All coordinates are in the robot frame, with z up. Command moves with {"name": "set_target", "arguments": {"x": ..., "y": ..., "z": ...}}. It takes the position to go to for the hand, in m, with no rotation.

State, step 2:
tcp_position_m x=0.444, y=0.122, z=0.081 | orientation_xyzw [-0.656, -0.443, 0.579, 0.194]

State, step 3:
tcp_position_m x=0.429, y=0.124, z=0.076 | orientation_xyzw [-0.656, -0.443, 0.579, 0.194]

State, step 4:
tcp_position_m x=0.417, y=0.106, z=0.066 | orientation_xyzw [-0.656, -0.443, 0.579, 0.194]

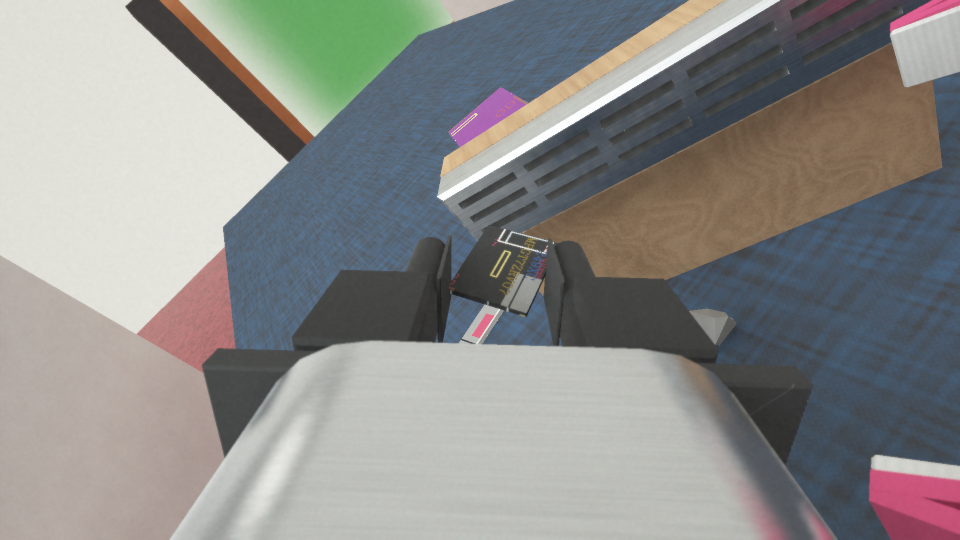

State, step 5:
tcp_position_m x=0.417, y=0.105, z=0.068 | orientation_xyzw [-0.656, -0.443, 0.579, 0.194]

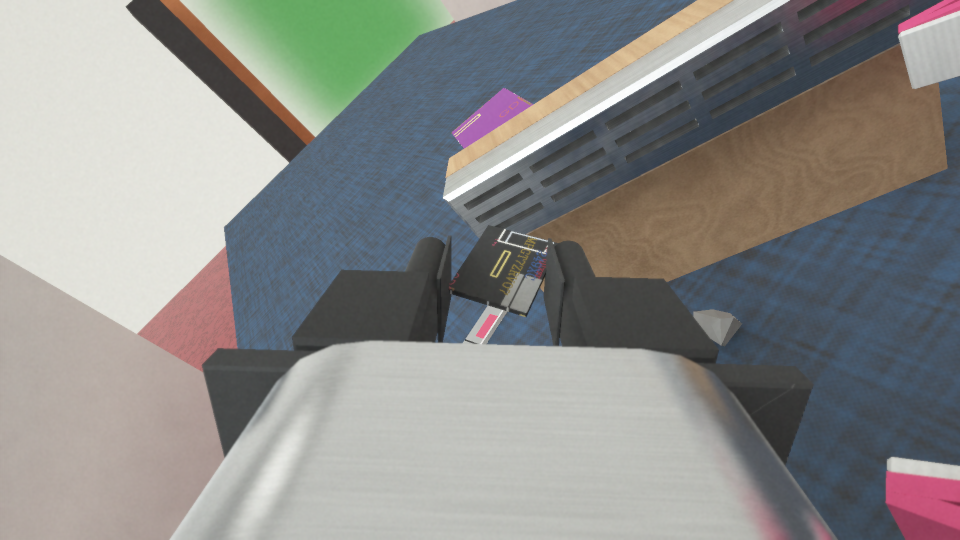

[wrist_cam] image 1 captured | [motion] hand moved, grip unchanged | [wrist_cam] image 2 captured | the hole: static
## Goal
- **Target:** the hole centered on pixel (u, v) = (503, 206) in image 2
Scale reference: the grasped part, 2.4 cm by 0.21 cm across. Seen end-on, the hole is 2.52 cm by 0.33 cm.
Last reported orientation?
[-0.656, -0.443, 0.579, 0.194]

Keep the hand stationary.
{"name": "set_target", "arguments": {"x": 0.417, "y": 0.105, "z": 0.068}}
